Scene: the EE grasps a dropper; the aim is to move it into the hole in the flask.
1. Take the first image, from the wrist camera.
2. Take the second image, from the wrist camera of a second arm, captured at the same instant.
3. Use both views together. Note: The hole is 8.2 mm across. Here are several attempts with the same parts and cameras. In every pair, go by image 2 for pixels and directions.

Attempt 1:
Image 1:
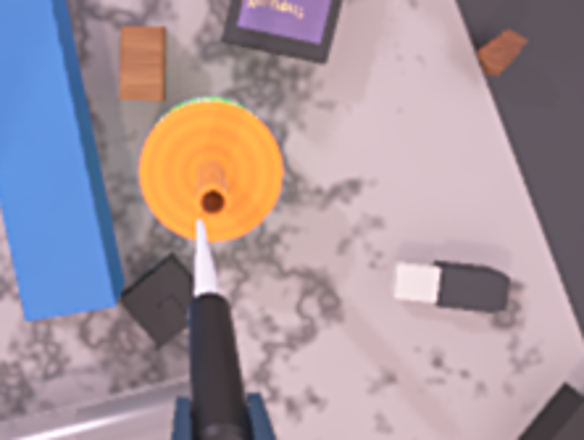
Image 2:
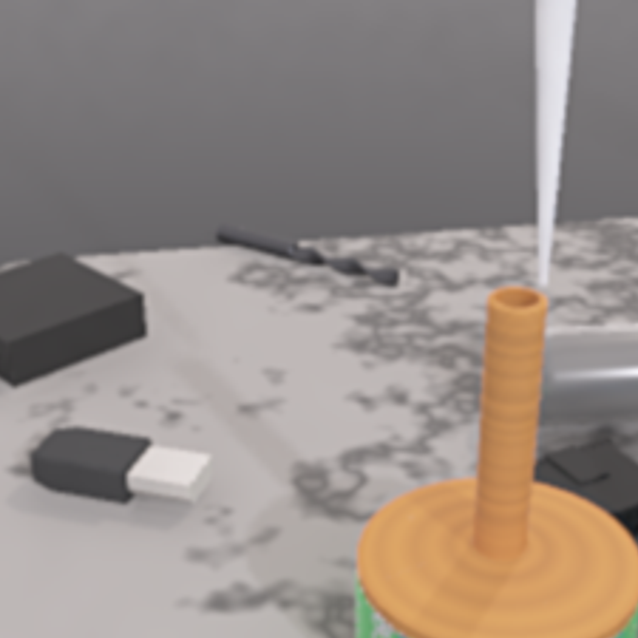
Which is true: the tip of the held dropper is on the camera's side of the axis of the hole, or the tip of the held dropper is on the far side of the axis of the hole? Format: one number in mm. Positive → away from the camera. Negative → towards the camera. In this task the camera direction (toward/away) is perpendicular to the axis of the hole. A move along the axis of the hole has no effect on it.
6
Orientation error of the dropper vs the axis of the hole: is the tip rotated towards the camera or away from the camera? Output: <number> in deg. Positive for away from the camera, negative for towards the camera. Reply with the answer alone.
-9
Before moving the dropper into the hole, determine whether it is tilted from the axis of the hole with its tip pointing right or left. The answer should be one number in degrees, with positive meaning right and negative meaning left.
2
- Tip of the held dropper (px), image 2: (543, 284)
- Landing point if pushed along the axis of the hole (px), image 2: (542, 285)
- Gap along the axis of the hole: 0 mm

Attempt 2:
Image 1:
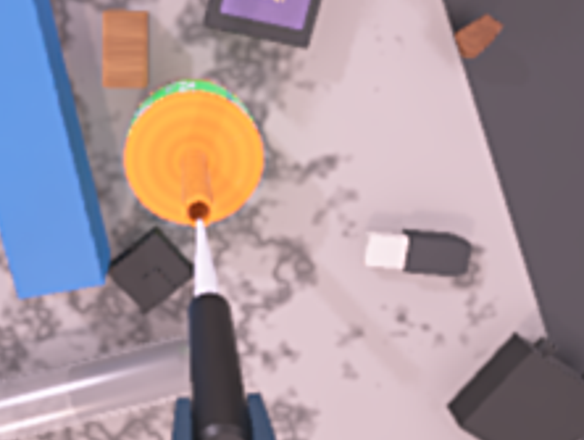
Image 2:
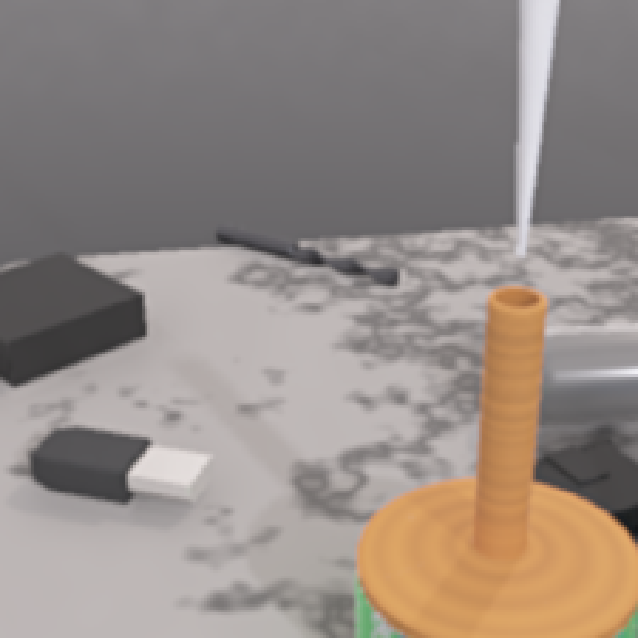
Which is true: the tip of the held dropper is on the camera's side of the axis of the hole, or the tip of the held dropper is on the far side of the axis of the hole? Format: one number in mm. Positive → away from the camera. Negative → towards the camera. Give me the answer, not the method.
0
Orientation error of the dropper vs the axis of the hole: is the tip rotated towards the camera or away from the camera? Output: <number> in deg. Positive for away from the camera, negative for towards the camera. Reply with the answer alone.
0
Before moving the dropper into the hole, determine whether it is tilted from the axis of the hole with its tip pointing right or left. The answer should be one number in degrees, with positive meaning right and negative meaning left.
0
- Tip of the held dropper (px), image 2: (520, 254)
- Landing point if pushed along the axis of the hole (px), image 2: (517, 298)
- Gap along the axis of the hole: 9 mm

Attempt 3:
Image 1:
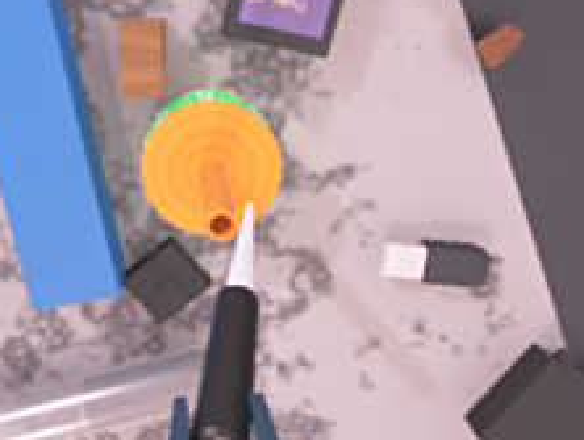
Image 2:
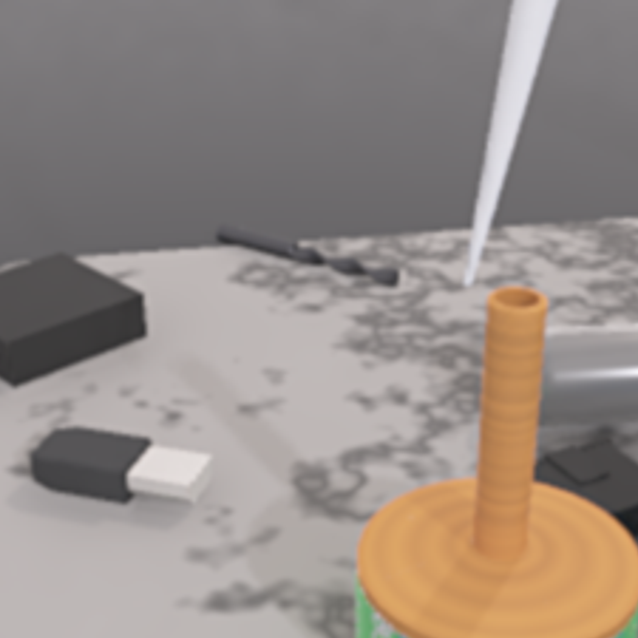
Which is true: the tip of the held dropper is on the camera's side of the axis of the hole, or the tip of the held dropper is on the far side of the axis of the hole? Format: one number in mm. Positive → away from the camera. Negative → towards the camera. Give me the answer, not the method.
-9
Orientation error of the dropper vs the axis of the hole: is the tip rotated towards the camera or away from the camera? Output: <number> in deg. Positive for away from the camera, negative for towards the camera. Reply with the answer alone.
-3
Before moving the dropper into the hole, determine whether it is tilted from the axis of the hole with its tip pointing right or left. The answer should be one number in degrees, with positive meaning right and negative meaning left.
-10
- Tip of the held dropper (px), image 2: (467, 283)
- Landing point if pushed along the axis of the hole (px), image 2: (465, 317)
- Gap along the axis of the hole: 6 mm

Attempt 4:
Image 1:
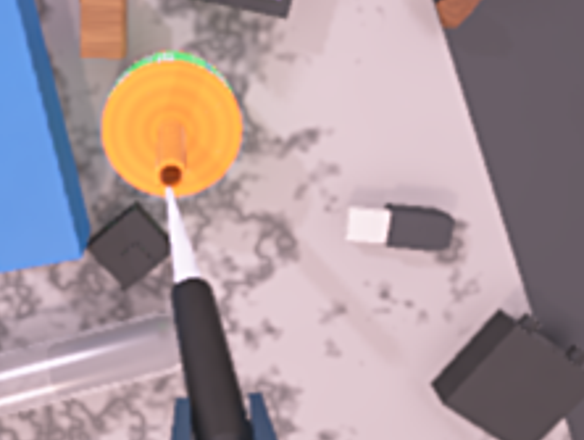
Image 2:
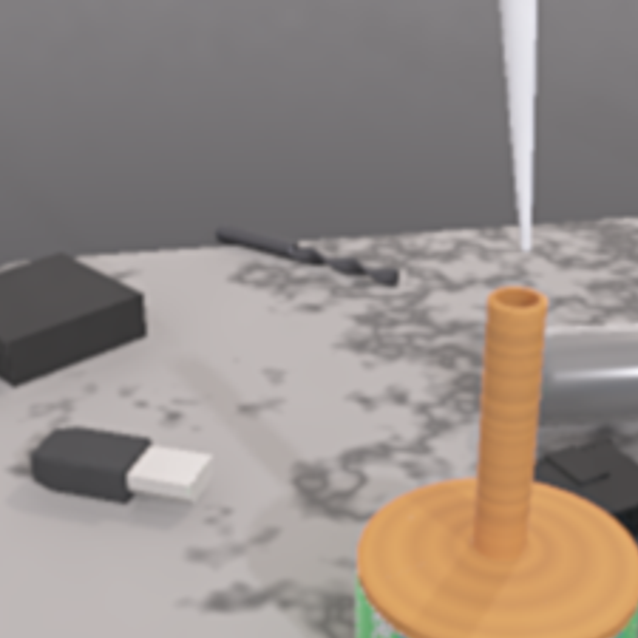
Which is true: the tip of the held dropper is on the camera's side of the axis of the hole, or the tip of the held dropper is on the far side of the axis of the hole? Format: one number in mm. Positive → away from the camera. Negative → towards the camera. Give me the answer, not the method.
1
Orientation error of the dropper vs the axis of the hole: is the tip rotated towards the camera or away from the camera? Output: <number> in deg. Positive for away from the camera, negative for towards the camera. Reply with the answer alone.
-8
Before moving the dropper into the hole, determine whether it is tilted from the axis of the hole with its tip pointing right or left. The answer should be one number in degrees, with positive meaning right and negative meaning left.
6
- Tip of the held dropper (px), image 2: (525, 249)
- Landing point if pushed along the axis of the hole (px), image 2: (522, 295)
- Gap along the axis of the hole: 9 mm

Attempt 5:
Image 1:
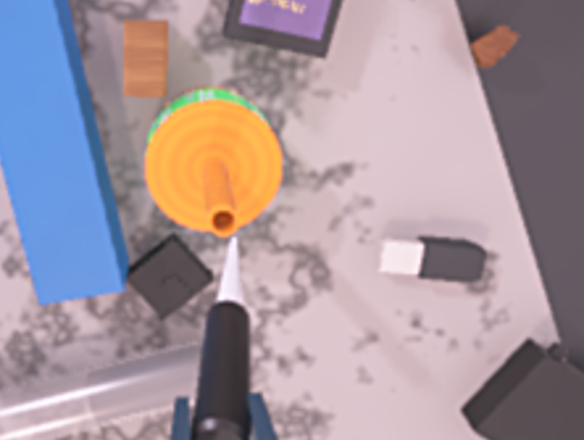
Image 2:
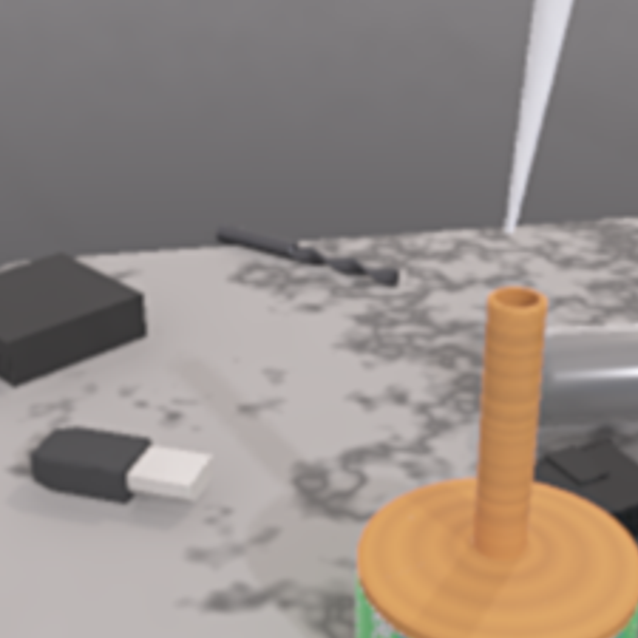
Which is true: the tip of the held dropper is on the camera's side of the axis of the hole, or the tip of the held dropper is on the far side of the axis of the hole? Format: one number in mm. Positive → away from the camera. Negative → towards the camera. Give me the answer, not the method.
1
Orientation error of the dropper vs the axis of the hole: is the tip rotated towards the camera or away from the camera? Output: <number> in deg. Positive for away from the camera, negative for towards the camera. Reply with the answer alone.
4
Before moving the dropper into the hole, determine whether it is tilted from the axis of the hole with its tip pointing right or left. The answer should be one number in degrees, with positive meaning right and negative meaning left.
-6
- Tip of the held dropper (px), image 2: (509, 231)
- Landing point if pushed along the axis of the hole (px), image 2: (504, 295)
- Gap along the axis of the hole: 13 mm
